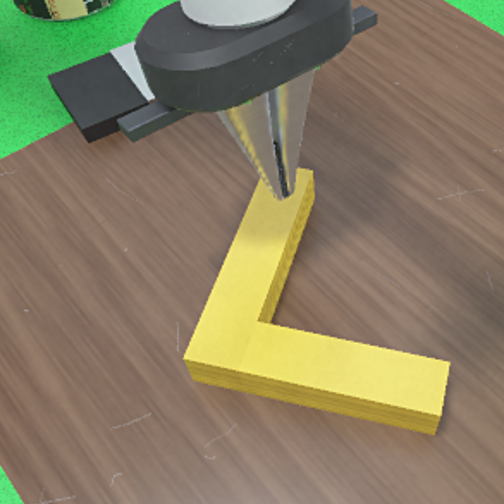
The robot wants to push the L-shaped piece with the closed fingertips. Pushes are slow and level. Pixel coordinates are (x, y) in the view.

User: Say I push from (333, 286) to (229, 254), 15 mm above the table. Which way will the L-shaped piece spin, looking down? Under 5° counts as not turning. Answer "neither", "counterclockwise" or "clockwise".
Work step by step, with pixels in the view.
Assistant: In the view, it goes mostly left.
The center of mass is at (291, 311).
The push's line passes above the center of mass.
Pushing left, above the center of mass, turns it counterclockwise.
Answer: counterclockwise
